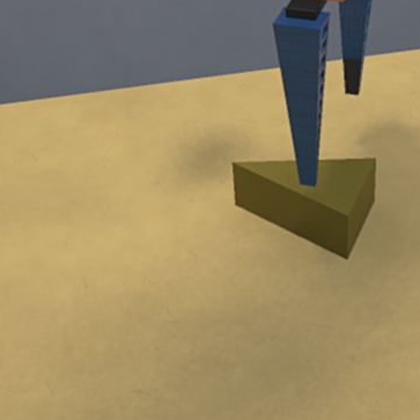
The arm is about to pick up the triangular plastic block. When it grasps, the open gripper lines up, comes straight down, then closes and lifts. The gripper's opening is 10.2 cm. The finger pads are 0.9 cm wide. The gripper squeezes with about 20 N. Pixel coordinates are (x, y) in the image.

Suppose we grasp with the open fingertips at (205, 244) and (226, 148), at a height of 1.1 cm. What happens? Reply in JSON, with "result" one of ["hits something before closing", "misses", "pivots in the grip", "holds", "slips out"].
{"result": "misses"}
